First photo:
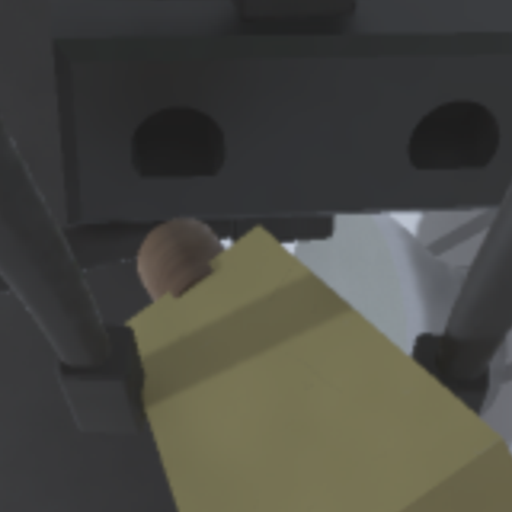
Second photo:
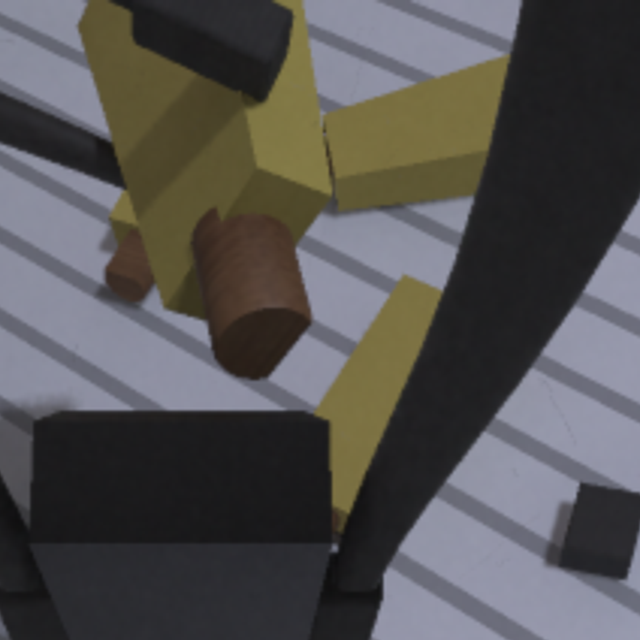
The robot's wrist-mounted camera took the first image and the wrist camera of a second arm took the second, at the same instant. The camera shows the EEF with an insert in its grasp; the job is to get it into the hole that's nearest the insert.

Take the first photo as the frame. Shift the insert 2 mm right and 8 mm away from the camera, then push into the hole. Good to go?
Not yet. That move goes the wrong way. Swing the insert's back end 13° left and 8° away from the camera, pivoting on its leading end. Roll it 31° clockwise, as seen from its back end. Move the insert 2 mm right and 8 mm toward the camera. Then slide it straight in.
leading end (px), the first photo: (178, 257)
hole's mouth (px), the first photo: (178, 150)
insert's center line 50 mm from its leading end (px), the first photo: (298, 438)
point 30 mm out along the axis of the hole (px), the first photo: (197, 269)
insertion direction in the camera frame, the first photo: [-0.15, -0.73, 0.66]
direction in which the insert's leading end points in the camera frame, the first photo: [-0.36, -0.59, 0.73]
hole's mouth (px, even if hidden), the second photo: (198, 471)
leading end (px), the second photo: (265, 345)
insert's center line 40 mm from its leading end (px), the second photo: (213, 119)
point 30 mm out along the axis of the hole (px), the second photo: (199, 250)
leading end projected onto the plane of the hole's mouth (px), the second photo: (266, 466)
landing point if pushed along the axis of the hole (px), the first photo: (169, 197)

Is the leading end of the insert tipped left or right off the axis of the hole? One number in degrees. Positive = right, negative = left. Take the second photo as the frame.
+9

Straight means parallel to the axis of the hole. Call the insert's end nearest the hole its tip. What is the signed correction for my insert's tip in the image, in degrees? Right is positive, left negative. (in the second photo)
-9°

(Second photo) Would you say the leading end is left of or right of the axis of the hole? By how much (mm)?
right, 8 mm

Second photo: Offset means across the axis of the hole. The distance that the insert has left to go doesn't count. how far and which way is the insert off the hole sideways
8 mm right

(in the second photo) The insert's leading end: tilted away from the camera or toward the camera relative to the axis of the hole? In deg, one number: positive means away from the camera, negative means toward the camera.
-12
